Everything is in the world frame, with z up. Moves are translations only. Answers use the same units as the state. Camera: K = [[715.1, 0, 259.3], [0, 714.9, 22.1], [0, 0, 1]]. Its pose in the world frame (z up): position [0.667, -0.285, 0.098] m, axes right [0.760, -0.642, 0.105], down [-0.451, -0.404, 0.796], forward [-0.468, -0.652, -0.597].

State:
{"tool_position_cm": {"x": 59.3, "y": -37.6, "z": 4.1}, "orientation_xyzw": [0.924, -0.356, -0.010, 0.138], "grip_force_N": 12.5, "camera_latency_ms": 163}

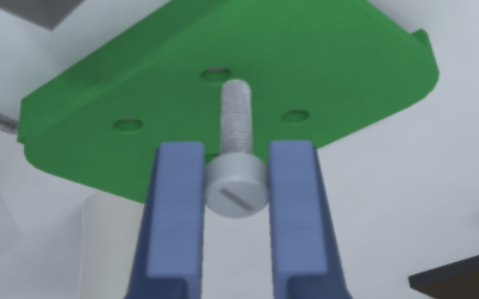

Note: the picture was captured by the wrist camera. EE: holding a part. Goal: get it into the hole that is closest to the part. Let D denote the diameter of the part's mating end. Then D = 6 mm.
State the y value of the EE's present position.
-37.6

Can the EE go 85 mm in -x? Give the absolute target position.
{"x": 50.8, "y": -37.6, "z": 4.1}
